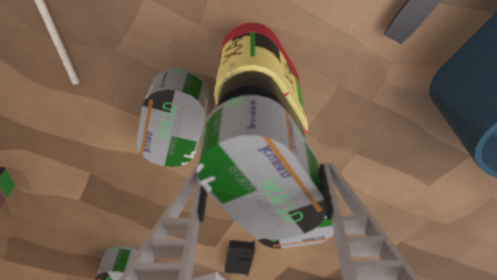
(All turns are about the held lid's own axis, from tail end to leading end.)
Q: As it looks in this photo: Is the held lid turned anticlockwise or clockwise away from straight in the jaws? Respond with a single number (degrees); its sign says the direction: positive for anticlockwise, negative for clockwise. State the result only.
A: 28
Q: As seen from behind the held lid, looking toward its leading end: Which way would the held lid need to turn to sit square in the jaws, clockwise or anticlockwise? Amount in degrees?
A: Clockwise, 28°
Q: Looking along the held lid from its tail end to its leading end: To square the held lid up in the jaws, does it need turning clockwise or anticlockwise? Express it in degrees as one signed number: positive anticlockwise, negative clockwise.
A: -28
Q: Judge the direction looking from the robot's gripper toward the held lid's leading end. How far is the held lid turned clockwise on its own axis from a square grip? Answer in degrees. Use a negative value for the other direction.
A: -28
